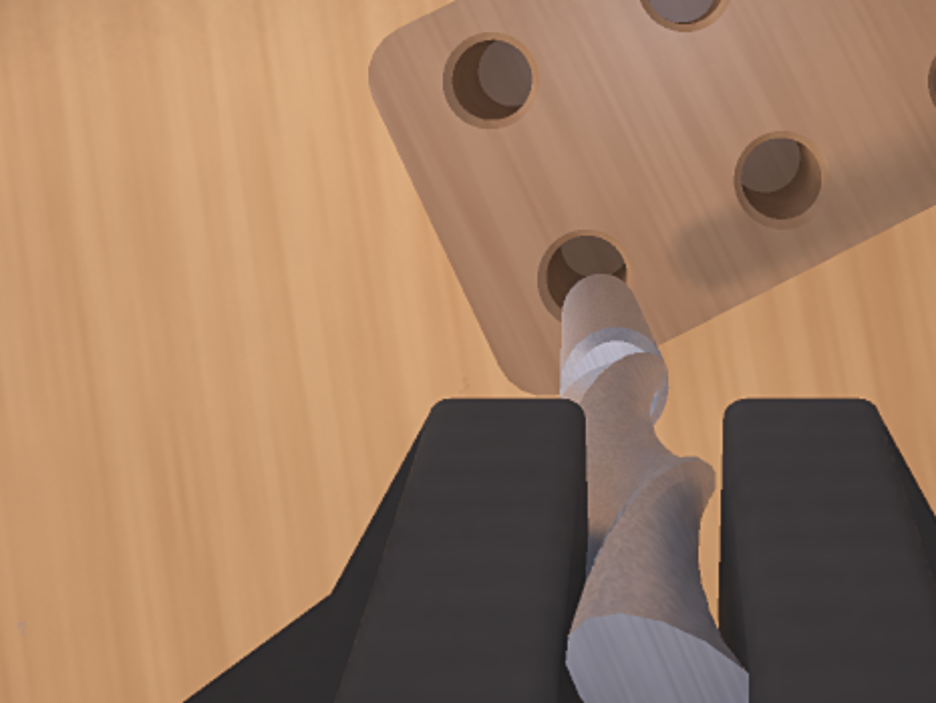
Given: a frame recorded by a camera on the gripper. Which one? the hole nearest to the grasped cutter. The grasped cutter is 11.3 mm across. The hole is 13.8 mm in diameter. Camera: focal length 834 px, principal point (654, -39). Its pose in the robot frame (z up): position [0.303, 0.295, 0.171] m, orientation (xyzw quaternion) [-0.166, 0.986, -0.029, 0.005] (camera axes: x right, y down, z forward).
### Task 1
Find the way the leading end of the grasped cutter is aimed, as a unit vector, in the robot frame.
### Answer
[0.04, 0.18, -0.98]

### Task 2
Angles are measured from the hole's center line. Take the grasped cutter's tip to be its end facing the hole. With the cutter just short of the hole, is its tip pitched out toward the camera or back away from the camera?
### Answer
Back away from the camera

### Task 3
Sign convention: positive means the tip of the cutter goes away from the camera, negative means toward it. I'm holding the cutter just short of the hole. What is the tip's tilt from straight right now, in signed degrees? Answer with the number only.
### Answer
10.2

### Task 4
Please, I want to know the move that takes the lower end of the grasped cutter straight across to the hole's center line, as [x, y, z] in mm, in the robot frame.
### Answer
[3.2, 0.8, 0.0]

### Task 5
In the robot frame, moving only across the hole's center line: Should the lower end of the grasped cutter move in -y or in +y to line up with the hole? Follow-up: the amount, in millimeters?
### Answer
0.8 mm +y

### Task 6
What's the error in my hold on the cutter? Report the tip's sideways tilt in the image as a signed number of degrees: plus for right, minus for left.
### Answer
-3.8°

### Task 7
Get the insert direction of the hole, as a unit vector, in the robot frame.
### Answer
[0.00, 0.00, -1.00]
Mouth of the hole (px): (586, 279)
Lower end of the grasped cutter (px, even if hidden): (600, 312)
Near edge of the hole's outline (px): (595, 238)
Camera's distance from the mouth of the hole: 15.0 cm
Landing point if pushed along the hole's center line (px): (605, 281)
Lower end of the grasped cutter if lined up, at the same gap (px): (578, 310)
